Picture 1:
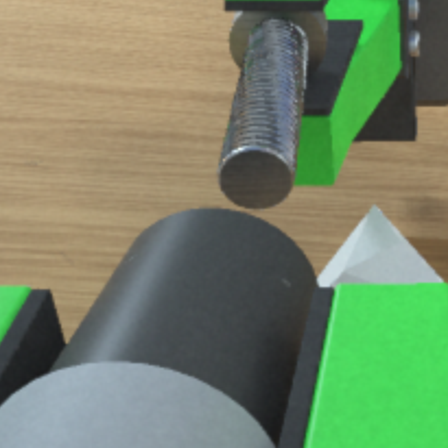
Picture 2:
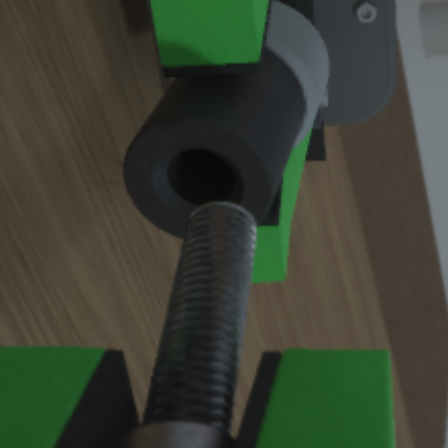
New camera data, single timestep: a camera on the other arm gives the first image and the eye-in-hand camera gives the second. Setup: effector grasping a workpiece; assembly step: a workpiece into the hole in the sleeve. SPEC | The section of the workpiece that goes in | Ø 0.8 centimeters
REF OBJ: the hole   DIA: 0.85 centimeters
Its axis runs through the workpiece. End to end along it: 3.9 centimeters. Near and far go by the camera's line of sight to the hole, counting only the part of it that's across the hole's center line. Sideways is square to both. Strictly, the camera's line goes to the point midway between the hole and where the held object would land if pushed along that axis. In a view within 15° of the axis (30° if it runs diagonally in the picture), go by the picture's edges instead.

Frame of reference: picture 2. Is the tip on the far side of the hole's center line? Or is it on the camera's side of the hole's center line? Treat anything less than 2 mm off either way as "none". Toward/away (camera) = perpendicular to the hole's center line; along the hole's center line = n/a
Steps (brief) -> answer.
Picture 2: tip at [222, 226], hole at [198, 183]
Picture 1: tip at [255, 180], hole at [220, 293]
Let g be the gap along the axis, d the offset away from picture 2's camera, and s the offset to the right in picture 2
s ≈ 4.7 mm
In picture 2 it looks 3.2 mm out along the axis: 0.57 g + 0.82 d - 0.03 s = 3.2
In picture 1 it looks 11.6 mm out along the axis: 0.59 g - 0.65 d + 0.48 s = 11.6
Solving: g = 11.5 mm, d = -3.9 mm
Final answer: camera's side
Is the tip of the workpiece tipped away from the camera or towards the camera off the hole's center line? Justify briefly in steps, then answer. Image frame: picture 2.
If it were straight, the workpiece would be seen about 37° from end-on
It's seen about 41° from end-on
Its rear end leans 41 - 37 = 4° away from the camera, so its tip points towards the camera
Final answer: towards
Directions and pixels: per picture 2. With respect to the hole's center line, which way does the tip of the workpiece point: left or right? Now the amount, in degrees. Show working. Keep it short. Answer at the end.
Tip at [222, 226]
20 mm back along its center line: [198, 360]
If it were straight, that would be at [171, 343]
The difference has a component of 32.8 px right
At about 10.66 px/mm, that's 32.8 / 10.66 = 3.1 mm
Its rear end leans asin(3.1 / 20) = 9° that way, so its tip points left
Final answer: left, 9°
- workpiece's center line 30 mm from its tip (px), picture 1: [276, 51]
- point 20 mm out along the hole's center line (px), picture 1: [265, 193]
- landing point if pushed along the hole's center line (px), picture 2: [245, 175]
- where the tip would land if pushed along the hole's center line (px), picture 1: [228, 237]
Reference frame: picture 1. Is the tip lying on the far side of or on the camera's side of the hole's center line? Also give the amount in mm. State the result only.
camera's side, 6.0 mm
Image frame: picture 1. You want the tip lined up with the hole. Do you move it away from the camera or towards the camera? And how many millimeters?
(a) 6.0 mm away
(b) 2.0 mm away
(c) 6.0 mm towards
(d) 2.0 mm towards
a
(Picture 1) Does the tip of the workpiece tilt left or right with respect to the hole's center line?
right
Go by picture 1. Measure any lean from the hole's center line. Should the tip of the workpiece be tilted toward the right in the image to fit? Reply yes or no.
no
